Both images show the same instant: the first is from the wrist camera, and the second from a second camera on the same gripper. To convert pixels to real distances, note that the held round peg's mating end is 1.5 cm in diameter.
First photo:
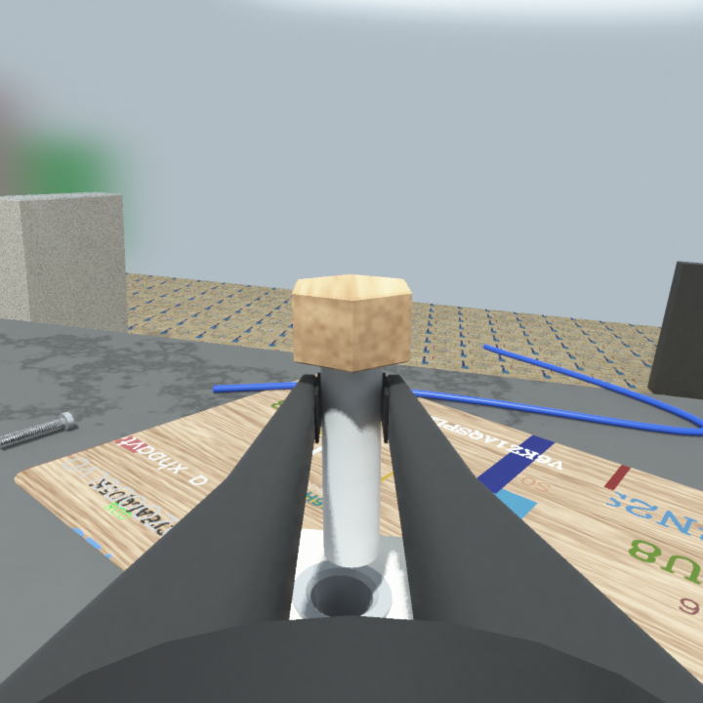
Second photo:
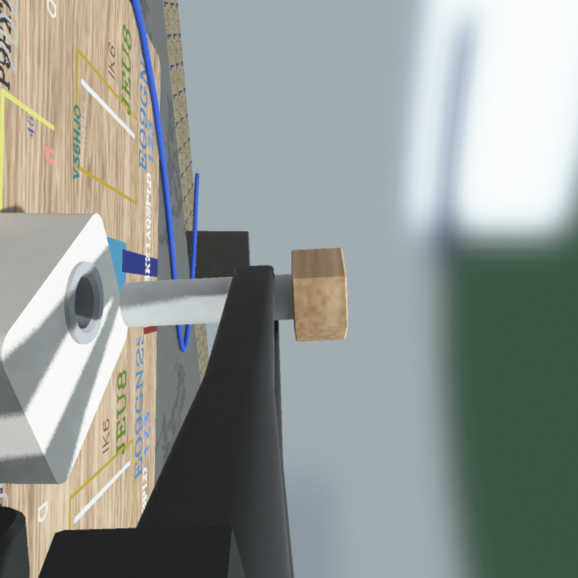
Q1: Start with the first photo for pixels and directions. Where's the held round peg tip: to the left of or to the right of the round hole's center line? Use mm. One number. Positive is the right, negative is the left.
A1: 1.5
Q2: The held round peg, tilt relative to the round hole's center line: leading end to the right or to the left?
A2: Right
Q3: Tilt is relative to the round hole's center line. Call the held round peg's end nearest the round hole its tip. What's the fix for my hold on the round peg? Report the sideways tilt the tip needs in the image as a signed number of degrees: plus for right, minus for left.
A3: -4°
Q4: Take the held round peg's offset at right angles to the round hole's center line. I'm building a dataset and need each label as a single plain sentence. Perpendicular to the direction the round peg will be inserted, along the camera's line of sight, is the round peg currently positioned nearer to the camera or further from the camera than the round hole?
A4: It is positioned further from the camera.
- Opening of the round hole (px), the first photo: [342, 591]
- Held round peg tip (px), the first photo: [351, 549]
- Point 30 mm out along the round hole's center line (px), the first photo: [349, 494]
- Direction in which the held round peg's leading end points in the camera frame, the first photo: [0.00, 0.96, 0.29]
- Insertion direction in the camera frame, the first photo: [-0.07, 0.95, 0.30]
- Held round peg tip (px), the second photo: [128, 304]
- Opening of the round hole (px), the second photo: [88, 302]
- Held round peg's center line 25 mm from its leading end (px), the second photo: [202, 300]
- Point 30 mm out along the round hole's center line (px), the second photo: [179, 303]
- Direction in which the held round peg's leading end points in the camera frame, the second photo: [-1.00, 0.05, 0.04]
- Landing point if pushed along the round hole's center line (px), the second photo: [90, 304]
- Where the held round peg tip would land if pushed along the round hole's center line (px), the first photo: [348, 588]
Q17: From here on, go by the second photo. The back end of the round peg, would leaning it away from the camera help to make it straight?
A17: Yes
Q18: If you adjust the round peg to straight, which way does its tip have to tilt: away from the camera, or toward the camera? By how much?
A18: Toward the camera, 2 degrees
